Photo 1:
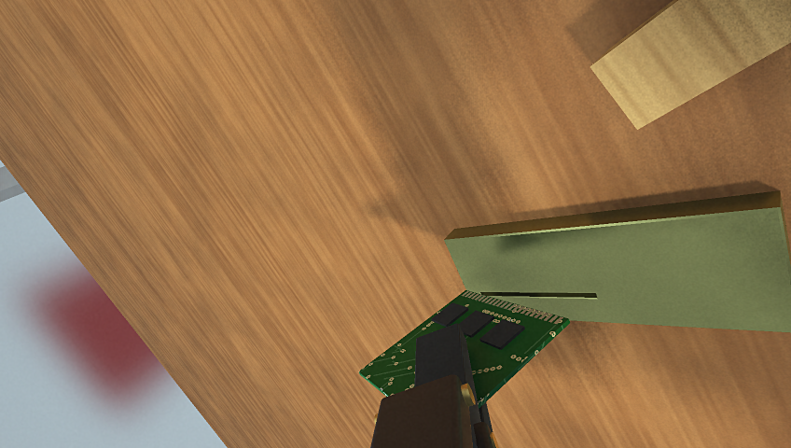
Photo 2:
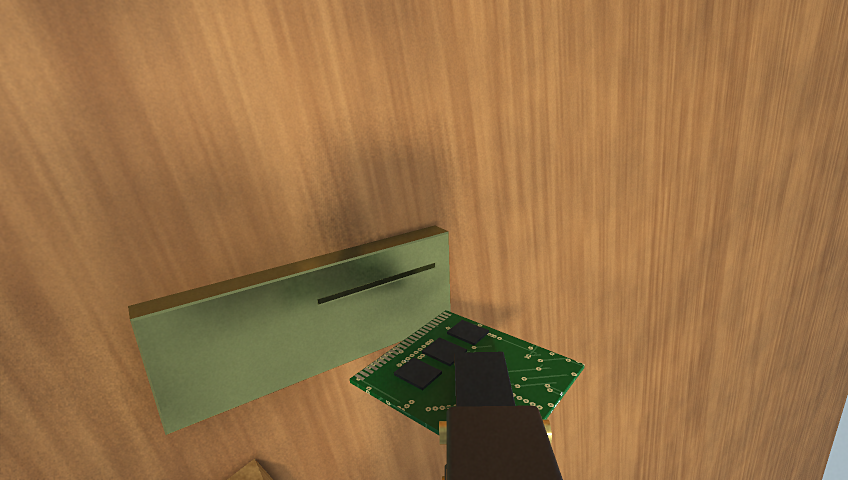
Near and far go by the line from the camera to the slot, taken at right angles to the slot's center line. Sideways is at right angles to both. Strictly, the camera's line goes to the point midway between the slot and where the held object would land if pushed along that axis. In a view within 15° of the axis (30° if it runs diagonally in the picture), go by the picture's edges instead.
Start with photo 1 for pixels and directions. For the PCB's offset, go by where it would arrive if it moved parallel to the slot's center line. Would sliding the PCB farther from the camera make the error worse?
No

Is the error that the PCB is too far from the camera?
No

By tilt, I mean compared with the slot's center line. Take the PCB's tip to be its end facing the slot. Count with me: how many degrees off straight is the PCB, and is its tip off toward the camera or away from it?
10 degrees, toward the camera.

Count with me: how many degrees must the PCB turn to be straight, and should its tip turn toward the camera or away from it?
10 degrees, away from the camera.

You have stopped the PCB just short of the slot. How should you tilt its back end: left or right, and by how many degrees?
Right, 14°
